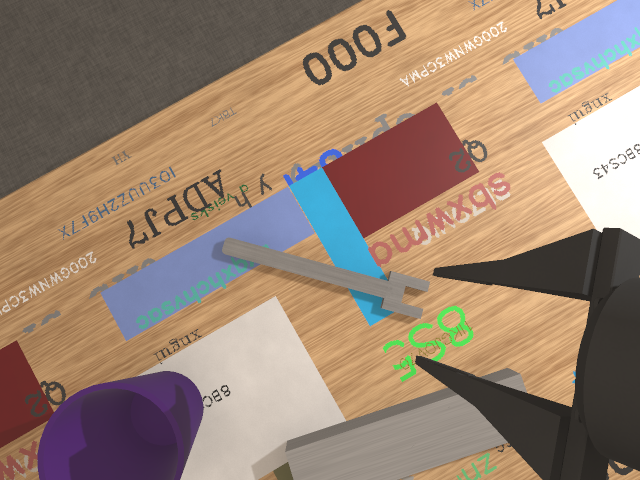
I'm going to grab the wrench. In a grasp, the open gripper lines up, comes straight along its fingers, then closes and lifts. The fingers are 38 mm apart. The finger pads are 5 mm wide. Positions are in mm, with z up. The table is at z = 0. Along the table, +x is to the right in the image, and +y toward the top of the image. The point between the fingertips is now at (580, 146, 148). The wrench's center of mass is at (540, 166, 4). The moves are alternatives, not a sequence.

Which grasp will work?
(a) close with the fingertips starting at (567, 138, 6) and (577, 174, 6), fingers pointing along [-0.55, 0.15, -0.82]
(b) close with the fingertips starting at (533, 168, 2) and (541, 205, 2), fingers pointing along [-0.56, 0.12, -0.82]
(a)

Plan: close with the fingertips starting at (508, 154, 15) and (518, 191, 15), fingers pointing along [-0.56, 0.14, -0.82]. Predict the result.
The fingers miss it, and close on air.

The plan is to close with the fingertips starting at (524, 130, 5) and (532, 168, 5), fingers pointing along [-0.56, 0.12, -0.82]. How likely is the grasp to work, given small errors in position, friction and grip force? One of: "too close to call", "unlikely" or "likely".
unlikely
